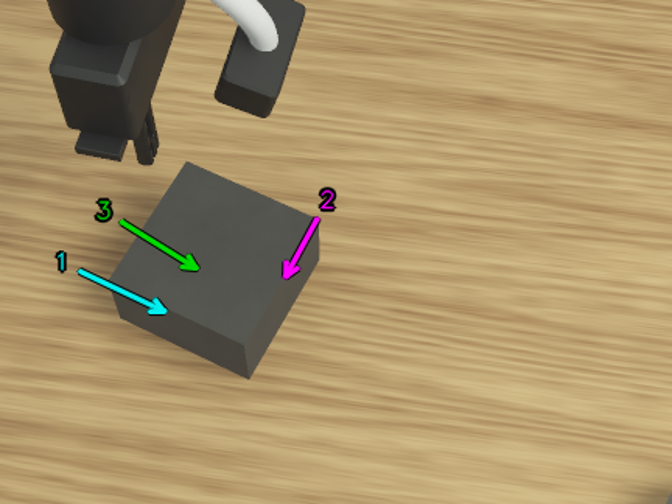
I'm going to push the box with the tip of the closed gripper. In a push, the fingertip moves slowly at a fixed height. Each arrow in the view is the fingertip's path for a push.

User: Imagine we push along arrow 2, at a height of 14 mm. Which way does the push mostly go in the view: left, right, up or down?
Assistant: down

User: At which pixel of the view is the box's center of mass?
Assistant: (217, 269)

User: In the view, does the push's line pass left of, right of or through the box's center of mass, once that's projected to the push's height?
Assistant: Right of it

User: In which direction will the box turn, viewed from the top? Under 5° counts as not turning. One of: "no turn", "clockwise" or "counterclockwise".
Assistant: clockwise
